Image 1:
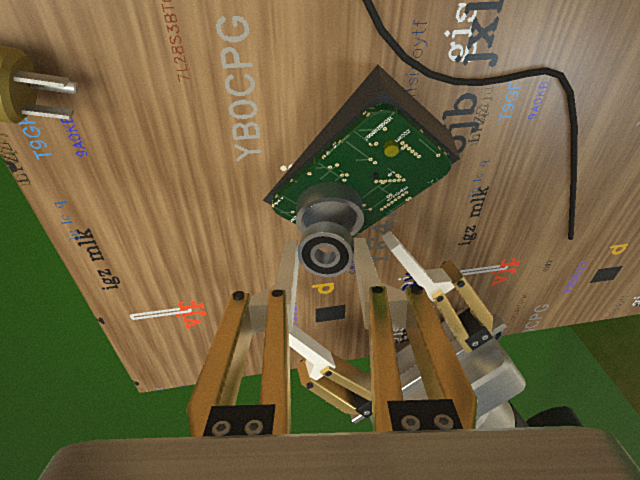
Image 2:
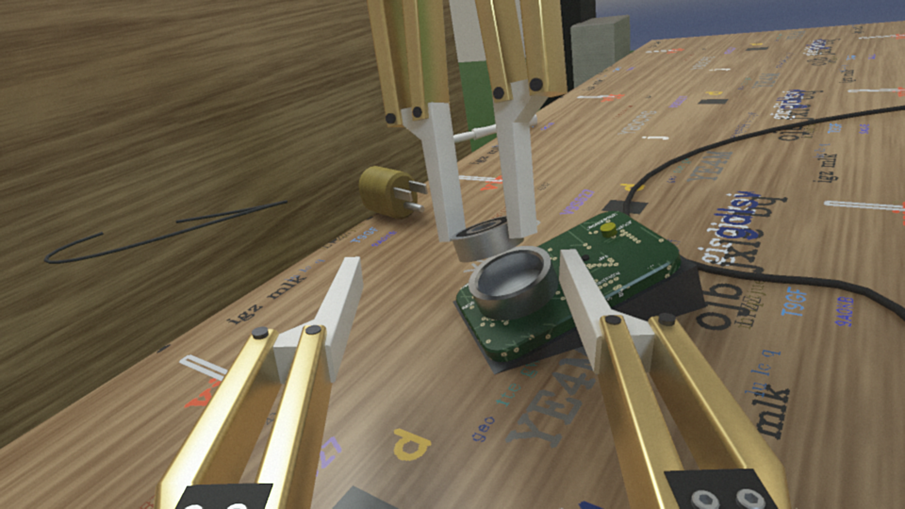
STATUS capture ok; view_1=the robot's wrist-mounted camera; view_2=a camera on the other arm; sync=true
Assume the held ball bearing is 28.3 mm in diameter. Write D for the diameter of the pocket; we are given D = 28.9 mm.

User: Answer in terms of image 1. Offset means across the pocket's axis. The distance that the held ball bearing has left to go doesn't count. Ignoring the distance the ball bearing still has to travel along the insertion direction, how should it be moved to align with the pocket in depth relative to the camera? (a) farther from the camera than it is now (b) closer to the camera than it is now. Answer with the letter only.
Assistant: b

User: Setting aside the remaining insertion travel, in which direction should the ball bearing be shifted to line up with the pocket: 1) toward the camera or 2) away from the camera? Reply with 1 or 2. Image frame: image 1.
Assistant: 1

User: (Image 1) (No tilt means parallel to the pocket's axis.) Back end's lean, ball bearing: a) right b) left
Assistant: b

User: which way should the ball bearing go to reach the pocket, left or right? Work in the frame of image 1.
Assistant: right

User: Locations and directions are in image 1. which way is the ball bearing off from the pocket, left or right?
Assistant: left

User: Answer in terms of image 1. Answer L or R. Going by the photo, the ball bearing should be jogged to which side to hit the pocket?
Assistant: R

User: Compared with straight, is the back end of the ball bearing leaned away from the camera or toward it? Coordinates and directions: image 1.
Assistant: Toward the camera
